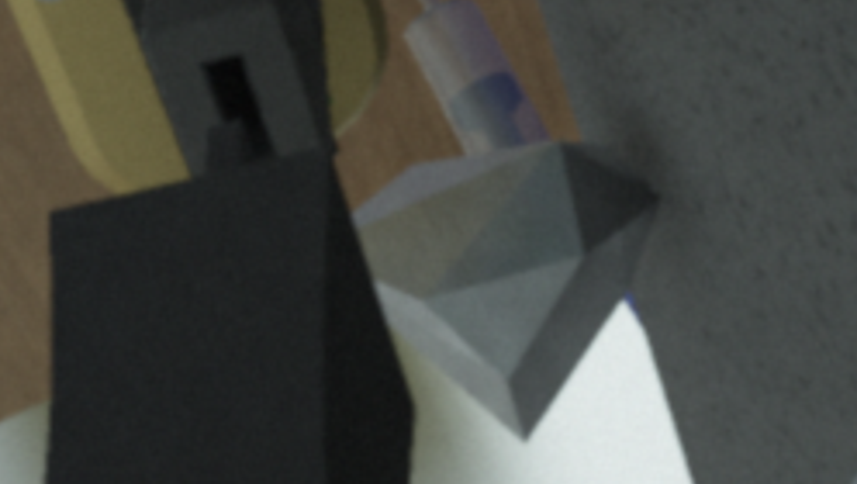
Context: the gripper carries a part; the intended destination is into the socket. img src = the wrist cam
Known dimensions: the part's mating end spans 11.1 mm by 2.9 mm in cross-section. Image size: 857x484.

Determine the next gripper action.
It's lined up and straight, so slide it straight in.
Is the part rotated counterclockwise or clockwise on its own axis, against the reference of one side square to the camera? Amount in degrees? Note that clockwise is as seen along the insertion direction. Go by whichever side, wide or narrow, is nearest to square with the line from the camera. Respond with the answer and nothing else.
18° counterclockwise
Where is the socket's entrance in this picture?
(241,111)
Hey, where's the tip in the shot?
(242,170)
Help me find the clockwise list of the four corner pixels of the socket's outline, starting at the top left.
(204,65), (240,56), (276,156), (241,164)
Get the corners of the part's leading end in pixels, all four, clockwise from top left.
(209,126), (240,119), (274,212), (244,219)
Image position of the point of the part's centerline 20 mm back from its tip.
(239,324)
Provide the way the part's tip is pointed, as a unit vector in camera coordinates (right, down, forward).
[0.01, -0.53, 0.85]
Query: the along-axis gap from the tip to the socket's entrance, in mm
9.0
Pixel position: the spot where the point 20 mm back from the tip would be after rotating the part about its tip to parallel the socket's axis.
(242,324)
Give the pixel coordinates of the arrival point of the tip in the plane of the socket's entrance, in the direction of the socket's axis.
(242,111)
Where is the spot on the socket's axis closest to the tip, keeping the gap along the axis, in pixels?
(240,169)
